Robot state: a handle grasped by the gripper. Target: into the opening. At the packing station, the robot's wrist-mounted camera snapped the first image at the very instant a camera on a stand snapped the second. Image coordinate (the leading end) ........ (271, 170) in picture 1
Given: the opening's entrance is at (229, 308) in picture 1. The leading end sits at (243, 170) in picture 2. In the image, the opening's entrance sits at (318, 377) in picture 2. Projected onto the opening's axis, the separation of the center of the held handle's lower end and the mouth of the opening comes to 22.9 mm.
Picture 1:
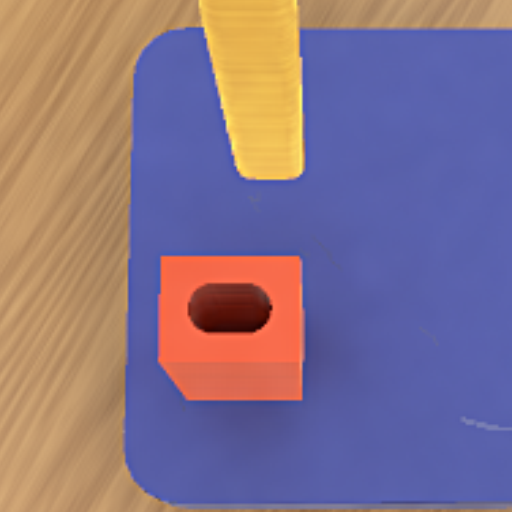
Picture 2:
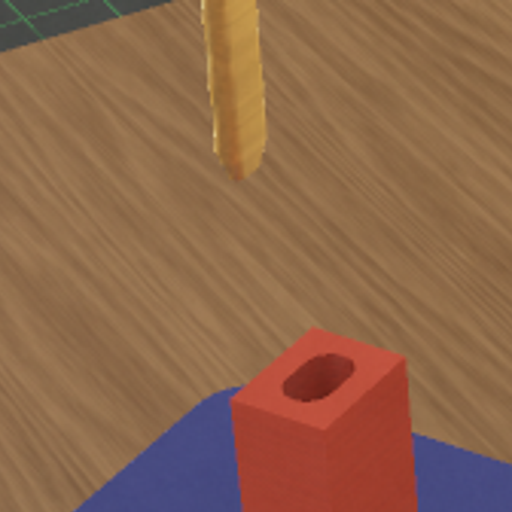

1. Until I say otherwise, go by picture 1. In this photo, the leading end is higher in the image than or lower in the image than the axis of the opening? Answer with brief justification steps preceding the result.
Leading end at (271, 170), opening at (229, 308)
Gap along the axis ≈ 22.9 mm
Pushed straight in, it lands at (276, 211)
Its miss has a component of 96.9 px up in the image
Scale that way ≈ 7.49 px/mm
Offset = 96.9 / 7.49 = 12.9 mm
=> higher
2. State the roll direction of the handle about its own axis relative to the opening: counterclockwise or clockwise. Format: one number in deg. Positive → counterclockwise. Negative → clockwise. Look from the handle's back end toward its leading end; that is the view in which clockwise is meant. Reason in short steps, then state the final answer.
Across its leading end, its midline runs from (251, 170) to (292, 170)
Matched to the opening, that would run from (251, 170) to (292, 170)
So it's rolled about 0°
=> 0
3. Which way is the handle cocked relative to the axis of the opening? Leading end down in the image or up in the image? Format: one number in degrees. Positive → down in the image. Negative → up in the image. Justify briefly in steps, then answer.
Leading end at (271, 170)
50 mm back along its center line: (254, 46)
If it were straight, that would be at (256, 36)
The difference has a component of 9.8 px down in the image
At about 10.74 px/mm, that's 9.8 / 10.74 = 0.9 mm
Its back end leans asin(0.9 / 50) = 1° that way, so its leading end points up in the image
=> -1
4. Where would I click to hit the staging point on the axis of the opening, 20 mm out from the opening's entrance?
(221, 281)
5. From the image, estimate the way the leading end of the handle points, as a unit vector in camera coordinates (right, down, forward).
[-0.01, 0.19, 0.98]
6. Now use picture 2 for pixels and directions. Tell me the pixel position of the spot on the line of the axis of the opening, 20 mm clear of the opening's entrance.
(305, 240)
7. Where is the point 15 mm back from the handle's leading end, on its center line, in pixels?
(234, 64)
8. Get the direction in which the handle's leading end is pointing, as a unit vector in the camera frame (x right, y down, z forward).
[0.00, 0.76, 0.65]
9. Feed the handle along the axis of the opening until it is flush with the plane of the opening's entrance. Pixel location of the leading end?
(260, 326)
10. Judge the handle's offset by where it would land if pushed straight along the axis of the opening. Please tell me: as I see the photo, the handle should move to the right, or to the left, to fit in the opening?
To the right
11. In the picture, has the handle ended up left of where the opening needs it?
Yes
